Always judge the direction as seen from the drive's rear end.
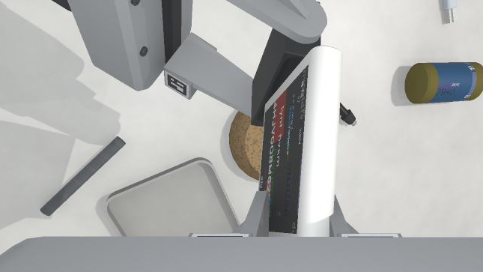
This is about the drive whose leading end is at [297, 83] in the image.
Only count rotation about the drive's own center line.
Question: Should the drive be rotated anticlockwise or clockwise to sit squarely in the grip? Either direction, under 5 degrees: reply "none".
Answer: anticlockwise

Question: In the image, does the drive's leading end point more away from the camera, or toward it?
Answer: away

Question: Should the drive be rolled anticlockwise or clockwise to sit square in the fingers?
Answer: anticlockwise
